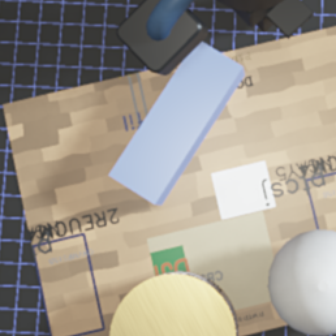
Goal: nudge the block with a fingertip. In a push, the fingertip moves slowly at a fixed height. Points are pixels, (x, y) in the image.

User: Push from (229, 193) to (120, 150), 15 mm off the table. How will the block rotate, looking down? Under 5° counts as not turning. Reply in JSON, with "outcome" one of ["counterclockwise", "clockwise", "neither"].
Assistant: {"outcome": "clockwise"}
